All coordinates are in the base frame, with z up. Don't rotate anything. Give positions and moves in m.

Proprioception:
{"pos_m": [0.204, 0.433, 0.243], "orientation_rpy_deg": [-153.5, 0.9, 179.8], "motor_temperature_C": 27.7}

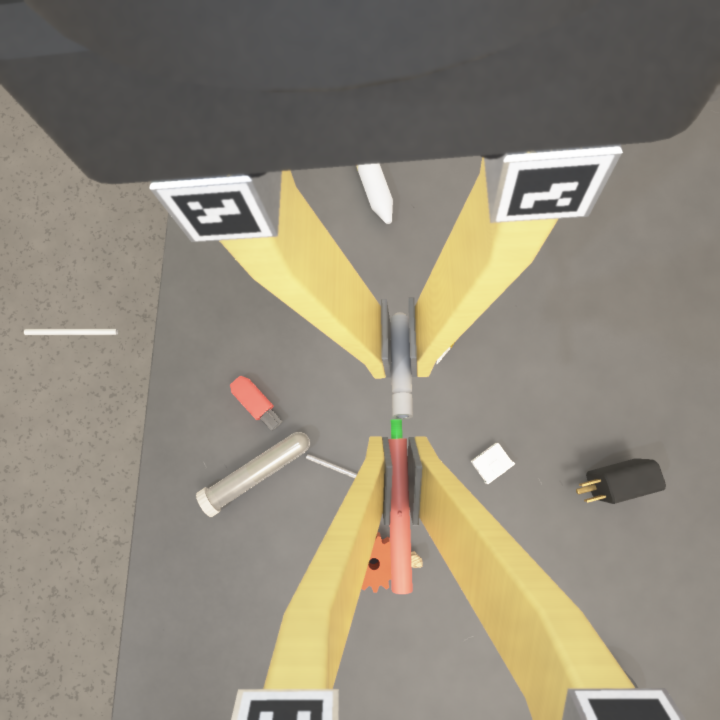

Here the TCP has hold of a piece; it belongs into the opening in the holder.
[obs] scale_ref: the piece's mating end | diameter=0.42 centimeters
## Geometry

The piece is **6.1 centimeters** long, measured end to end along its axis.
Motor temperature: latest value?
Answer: 27.7 C
